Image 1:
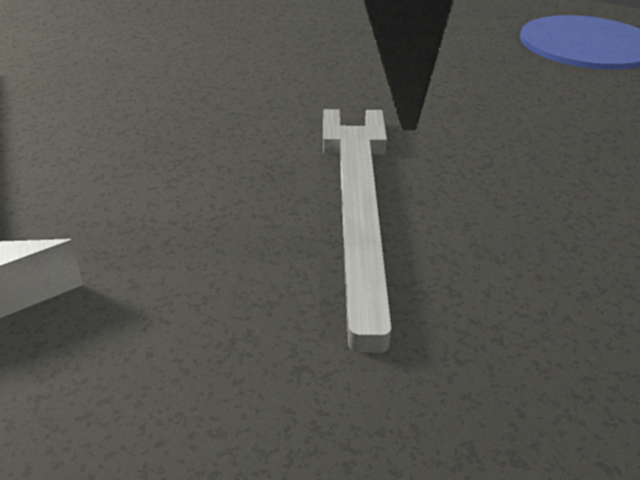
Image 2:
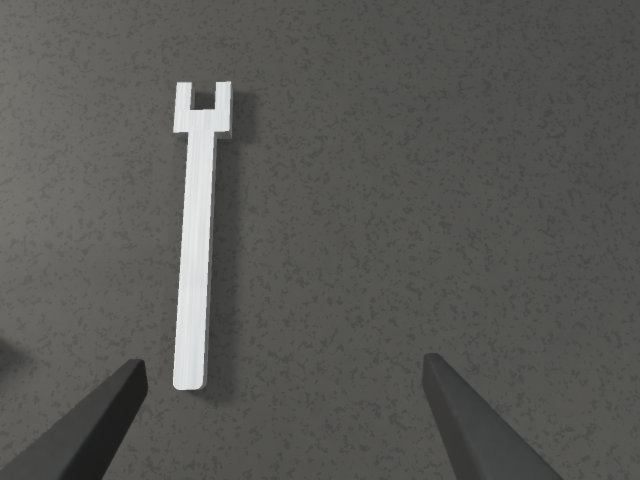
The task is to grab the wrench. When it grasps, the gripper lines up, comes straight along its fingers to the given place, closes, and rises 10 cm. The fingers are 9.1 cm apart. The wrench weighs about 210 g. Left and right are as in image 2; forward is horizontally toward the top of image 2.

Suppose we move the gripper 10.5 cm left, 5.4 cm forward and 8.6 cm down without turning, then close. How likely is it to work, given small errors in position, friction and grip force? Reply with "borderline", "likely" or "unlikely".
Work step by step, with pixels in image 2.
Open fingertips: (17, 274) and (187, 271)
Their height above the table: 0.8 cm
Way in: a finger hits the wrench at (186, 284).
Answer: unlikely
